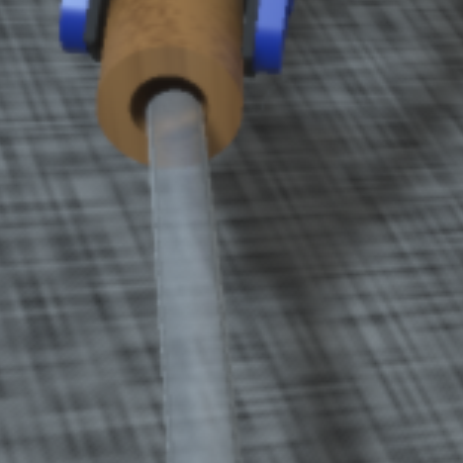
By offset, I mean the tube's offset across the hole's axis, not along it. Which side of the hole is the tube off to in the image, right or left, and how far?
Right, 0.7 mm

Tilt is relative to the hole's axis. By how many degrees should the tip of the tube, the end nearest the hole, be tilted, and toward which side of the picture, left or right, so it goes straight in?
5° to the right

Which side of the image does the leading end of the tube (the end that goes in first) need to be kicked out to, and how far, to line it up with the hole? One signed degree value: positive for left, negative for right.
-5°
